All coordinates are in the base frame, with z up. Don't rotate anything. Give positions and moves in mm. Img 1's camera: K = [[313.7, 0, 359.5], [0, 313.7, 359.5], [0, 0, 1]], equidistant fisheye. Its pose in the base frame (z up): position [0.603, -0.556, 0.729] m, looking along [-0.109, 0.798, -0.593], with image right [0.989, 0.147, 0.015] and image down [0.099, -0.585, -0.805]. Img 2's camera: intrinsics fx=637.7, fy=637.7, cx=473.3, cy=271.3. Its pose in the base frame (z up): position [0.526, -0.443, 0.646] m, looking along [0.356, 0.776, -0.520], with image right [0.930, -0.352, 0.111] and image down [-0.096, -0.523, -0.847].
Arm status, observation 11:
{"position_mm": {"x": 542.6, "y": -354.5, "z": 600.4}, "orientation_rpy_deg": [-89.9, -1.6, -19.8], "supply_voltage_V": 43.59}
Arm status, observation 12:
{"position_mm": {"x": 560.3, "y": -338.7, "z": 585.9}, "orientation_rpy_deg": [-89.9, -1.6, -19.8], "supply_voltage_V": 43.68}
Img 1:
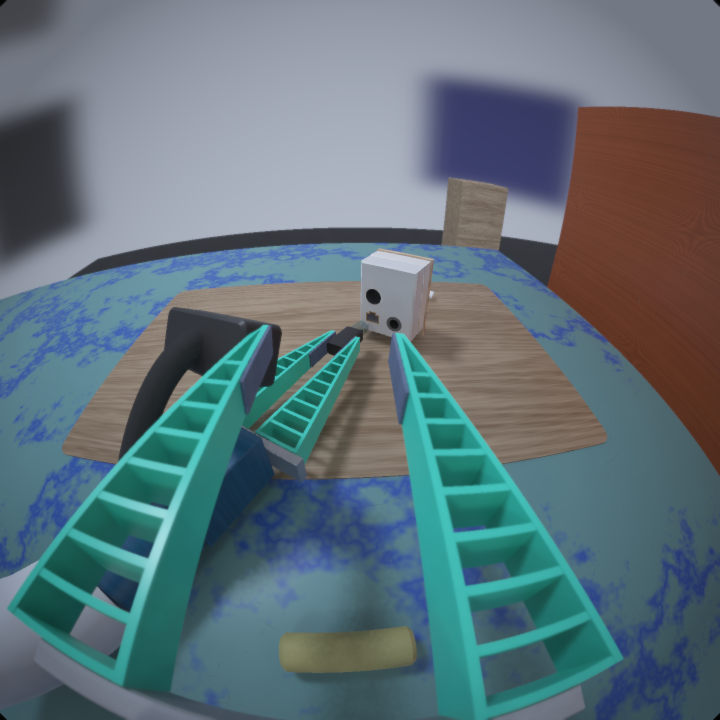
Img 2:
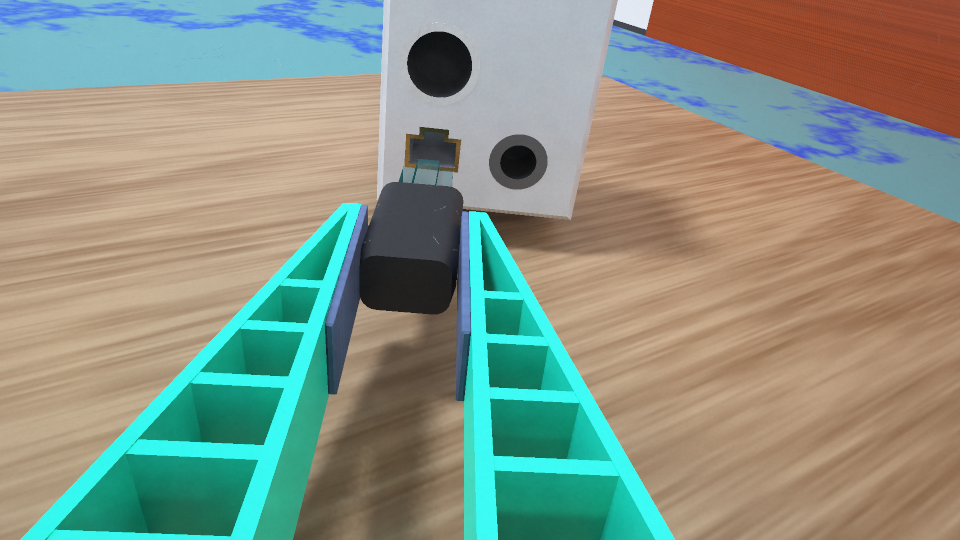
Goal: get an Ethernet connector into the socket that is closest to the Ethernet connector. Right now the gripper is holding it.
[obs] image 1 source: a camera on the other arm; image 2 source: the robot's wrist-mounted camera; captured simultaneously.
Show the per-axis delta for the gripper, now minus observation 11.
{"x": 17.7, "y": 15.8, "z": -14.5}

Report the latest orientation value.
[-89.9, -1.6, -19.8]

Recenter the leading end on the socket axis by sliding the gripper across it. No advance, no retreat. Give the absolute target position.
{"x": 560.3, "y": -338.7, "z": 585.8}
